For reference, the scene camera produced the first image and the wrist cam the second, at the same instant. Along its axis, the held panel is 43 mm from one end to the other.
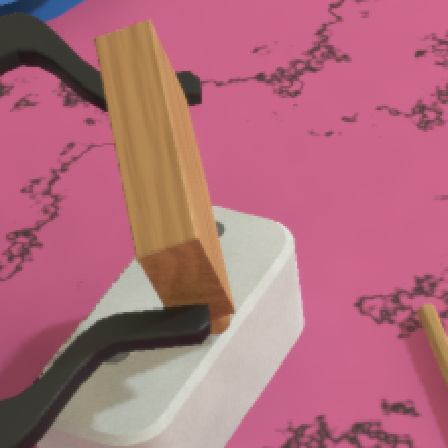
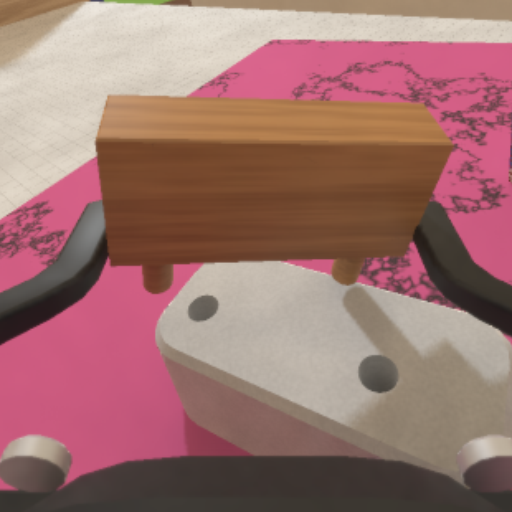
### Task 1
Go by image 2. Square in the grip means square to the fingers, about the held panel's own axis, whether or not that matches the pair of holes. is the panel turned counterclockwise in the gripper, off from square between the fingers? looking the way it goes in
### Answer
yes
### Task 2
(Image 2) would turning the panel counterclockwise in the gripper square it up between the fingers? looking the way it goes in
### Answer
no
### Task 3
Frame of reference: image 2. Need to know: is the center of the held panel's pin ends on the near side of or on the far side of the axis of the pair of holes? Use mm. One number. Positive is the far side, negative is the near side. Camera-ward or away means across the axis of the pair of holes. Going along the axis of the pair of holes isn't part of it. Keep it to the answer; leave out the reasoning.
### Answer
9.6
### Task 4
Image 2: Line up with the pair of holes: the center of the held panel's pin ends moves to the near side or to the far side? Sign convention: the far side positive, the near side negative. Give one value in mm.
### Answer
-9.6
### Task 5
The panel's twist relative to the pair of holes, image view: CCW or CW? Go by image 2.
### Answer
CCW
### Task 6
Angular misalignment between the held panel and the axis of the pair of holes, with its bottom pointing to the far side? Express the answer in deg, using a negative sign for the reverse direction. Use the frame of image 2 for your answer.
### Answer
12
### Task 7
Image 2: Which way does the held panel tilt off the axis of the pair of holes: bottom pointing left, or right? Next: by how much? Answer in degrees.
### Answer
15 degrees left
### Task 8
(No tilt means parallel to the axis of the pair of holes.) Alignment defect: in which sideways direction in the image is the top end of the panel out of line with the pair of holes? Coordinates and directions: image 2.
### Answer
Right
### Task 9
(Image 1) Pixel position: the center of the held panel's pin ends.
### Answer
[199, 244]
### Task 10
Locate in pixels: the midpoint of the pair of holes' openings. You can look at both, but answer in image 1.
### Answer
[163, 289]
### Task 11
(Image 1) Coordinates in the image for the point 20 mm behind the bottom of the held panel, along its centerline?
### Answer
[174, 194]
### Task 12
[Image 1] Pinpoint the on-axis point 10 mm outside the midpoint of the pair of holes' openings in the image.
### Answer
[156, 254]
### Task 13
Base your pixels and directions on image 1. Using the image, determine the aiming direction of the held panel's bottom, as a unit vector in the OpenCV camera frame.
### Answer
[0.23, 0.59, 0.78]
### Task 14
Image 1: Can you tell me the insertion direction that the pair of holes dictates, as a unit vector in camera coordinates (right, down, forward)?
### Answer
[0.10, 0.81, 0.57]
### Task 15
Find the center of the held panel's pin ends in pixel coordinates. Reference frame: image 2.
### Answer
[254, 278]
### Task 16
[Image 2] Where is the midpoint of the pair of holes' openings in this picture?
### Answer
[280, 336]
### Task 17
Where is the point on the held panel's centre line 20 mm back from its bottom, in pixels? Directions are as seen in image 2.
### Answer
[264, 215]
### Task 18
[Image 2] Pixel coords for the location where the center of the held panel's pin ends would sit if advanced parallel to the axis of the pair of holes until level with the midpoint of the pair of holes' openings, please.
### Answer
[260, 304]
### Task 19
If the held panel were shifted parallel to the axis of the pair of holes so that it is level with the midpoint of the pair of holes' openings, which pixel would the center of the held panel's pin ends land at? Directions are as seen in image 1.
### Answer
[204, 271]
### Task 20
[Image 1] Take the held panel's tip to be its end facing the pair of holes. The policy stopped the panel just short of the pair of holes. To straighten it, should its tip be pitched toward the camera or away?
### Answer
Its tip should be pitched toward the camera.
